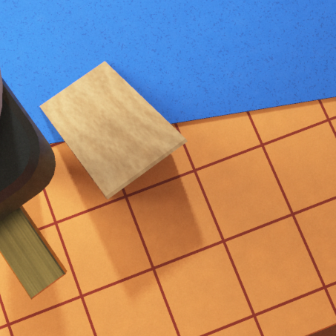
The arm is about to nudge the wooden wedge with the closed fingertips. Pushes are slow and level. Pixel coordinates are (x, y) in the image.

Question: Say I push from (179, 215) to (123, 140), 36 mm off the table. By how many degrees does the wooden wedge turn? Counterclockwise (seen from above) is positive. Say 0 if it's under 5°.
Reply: 0
